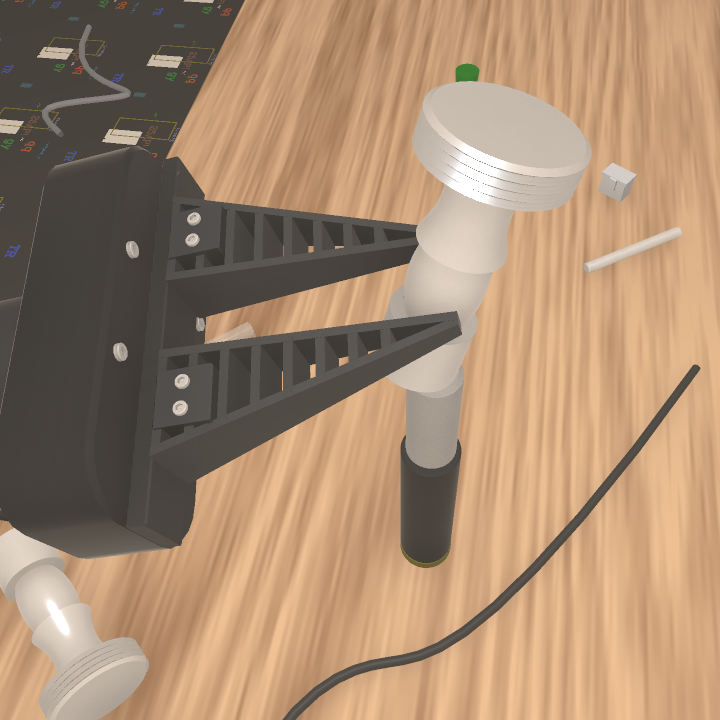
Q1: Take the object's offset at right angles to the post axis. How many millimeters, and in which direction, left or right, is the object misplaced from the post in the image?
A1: 6 mm, left
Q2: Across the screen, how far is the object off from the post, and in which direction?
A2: 6 mm to the left
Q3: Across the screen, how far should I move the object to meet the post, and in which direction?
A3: 6 mm to the right
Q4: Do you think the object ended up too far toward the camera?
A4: Yes
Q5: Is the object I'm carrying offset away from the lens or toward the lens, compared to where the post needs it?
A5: It's offset toward the lens.
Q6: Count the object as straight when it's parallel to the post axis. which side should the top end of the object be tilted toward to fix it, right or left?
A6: left
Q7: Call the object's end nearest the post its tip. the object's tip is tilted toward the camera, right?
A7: yes
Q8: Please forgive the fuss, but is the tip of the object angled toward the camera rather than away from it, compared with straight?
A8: Yes
